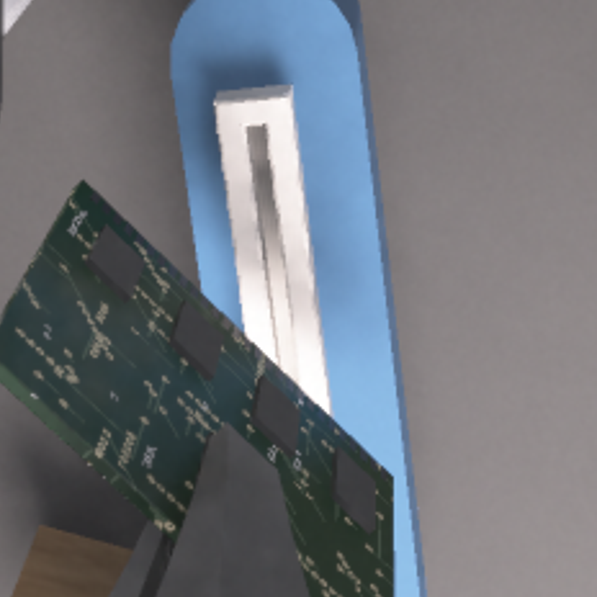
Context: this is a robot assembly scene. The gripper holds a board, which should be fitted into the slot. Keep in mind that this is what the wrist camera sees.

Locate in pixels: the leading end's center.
(237, 334)

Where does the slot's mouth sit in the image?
(281, 332)

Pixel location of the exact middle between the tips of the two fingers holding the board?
(225, 464)

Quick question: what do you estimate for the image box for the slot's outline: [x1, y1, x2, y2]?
[245, 124, 316, 528]

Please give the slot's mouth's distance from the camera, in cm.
25.7 cm

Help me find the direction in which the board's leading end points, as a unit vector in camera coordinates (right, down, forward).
[0.00, -0.25, 0.97]

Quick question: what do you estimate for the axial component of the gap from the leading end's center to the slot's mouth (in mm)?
9.3 mm

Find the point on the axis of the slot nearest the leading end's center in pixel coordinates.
(278, 357)

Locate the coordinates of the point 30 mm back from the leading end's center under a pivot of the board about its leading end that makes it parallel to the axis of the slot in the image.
(217, 426)

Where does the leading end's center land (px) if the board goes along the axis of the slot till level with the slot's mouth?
(242, 309)

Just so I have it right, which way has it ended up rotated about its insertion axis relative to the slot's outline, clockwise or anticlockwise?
Anticlockwise

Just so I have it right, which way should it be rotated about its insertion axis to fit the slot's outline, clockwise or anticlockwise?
Clockwise

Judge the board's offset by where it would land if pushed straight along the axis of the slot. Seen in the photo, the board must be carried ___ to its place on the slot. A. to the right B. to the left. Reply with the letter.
A

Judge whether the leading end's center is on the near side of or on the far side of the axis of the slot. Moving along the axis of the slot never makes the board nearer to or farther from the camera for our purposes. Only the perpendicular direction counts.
near side

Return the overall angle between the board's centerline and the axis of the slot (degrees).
0°
